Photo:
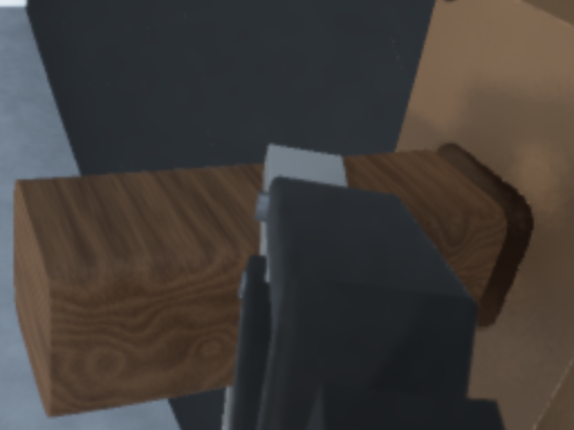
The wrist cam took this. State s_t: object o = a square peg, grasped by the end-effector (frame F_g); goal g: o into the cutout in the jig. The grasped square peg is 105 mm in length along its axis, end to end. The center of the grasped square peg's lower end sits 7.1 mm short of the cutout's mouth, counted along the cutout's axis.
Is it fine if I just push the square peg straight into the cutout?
Yes. It's lined up and straight, so slide it straight in.
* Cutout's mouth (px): (462, 235)
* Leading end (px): (442, 238)
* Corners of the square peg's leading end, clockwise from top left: (420, 140), (514, 215), (463, 337), (384, 255)
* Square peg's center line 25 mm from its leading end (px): (365, 252)
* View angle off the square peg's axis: 49°
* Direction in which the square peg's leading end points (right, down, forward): [0.89, -0.03, 0.46]
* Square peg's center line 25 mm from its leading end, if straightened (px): (365, 252)
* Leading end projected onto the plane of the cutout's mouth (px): (462, 234)
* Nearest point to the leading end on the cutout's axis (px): (442, 239)
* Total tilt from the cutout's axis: 0°
